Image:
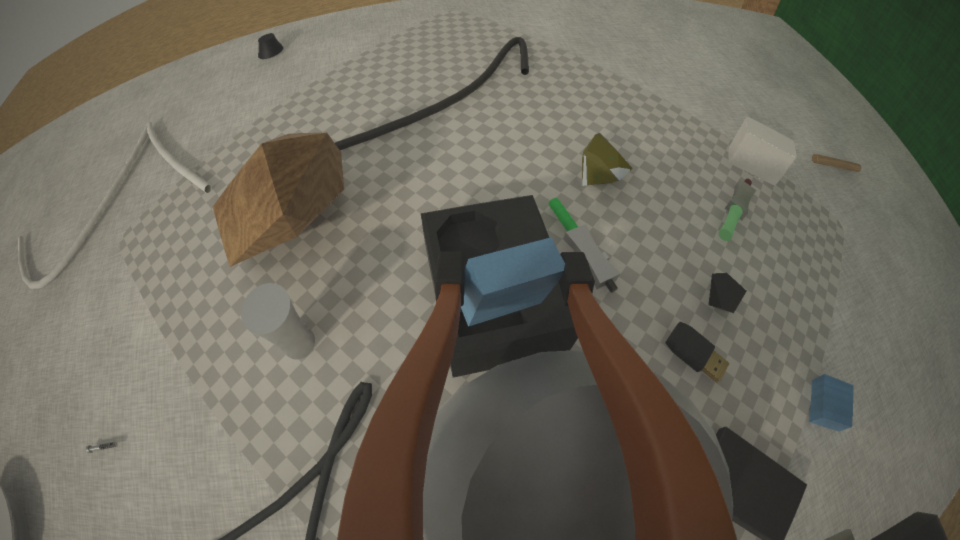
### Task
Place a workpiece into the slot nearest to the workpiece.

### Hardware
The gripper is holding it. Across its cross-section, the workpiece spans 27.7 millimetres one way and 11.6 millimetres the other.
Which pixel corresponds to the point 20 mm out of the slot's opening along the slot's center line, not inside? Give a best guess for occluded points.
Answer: x=492, y=294
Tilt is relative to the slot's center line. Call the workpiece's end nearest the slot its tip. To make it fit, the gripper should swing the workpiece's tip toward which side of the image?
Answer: Right
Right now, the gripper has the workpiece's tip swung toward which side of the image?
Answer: Left
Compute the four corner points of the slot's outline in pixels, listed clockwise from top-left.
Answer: x=452, y=308, x=519, y=295, x=528, y=322, x=458, y=337
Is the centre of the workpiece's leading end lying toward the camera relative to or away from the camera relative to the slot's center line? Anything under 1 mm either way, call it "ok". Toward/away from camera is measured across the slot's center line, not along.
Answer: toward
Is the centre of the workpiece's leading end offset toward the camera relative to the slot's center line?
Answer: yes
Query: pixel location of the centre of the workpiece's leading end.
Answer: x=499, y=299
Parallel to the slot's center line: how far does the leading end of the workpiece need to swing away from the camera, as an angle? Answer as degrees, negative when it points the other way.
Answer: -1
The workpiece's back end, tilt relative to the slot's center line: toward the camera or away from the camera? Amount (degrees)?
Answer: toward, 1°
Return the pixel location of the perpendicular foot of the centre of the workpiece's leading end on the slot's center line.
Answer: x=494, y=283
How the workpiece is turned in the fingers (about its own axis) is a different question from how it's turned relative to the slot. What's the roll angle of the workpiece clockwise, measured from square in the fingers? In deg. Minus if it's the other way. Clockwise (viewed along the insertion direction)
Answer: -22
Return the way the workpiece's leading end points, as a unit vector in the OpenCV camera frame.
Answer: [-0.18, 0.45, 0.87]
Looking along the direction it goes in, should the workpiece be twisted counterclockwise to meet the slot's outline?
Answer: No.
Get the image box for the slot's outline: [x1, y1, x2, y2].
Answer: [452, 295, 528, 337]
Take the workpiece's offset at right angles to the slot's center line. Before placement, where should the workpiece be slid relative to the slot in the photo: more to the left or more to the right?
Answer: It should be slid more to the left.
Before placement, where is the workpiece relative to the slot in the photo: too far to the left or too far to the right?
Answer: It's too far to the right.
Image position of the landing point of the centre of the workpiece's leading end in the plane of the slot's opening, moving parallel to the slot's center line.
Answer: x=494, y=330
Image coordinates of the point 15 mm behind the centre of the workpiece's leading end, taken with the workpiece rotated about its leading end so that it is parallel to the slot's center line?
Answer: x=502, y=278
